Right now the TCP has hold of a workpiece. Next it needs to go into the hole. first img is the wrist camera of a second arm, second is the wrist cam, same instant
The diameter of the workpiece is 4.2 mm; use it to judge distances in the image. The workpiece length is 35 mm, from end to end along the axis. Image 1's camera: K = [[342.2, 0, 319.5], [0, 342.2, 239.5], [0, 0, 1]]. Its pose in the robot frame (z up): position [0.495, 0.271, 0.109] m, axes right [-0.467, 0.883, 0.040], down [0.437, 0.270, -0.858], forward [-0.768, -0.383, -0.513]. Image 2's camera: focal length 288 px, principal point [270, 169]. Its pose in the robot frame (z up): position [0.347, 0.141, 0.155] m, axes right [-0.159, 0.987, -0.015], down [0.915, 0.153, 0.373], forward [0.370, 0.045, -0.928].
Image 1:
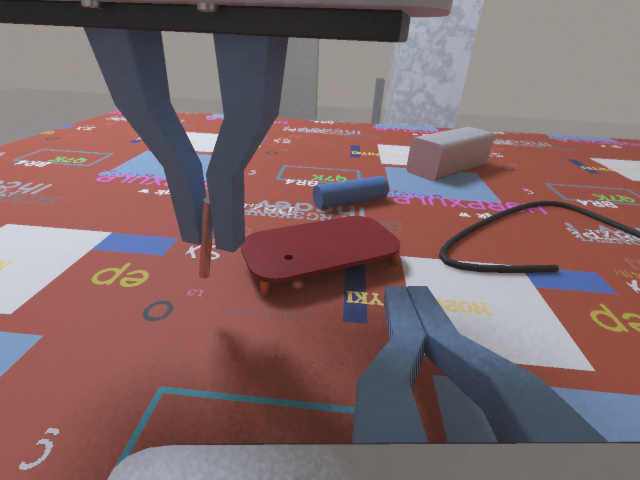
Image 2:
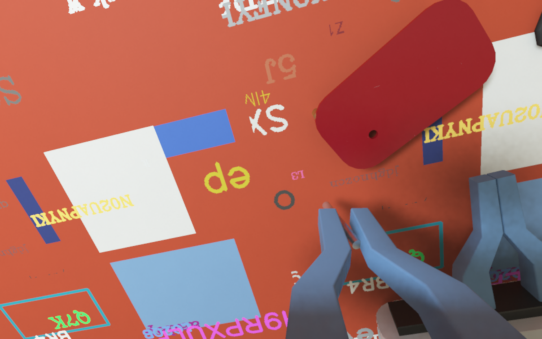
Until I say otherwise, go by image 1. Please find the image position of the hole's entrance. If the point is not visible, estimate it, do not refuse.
[288, 257]

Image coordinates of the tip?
[204, 275]

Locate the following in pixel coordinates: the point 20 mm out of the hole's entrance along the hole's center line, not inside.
[288, 221]

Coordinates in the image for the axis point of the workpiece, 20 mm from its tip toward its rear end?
[206, 235]

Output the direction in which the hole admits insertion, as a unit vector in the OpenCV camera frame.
[-0.04, 0.86, 0.51]

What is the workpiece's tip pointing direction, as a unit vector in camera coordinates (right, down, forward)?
[-0.23, 0.81, 0.54]

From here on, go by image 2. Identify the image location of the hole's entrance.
[373, 134]

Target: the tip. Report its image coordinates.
[326, 205]

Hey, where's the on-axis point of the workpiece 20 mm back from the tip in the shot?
[341, 225]

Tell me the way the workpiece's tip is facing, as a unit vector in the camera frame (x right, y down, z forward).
[-0.18, -0.35, 0.92]

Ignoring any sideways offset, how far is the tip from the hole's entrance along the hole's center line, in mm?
8 mm

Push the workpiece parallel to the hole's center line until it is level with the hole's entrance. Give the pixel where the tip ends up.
[323, 198]

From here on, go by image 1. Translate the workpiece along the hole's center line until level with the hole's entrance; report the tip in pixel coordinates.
[206, 290]

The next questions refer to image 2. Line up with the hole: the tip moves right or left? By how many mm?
22 mm right

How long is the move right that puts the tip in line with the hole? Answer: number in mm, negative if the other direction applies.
22

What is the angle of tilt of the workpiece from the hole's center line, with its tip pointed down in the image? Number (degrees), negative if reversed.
1

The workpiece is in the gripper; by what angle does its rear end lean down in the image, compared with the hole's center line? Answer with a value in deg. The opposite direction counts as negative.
-1

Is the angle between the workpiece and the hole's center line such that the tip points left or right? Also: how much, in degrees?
11 degrees left

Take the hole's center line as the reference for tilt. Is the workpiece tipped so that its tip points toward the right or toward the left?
Its tip points toward the left.

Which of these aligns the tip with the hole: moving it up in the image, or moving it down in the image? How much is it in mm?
36 mm up

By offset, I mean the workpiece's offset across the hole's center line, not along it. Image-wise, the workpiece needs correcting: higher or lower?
Higher

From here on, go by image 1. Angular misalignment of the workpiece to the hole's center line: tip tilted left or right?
Left

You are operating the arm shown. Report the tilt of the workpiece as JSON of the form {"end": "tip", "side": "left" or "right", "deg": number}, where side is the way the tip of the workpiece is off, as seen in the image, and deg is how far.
{"end": "tip", "side": "left", "deg": 10}
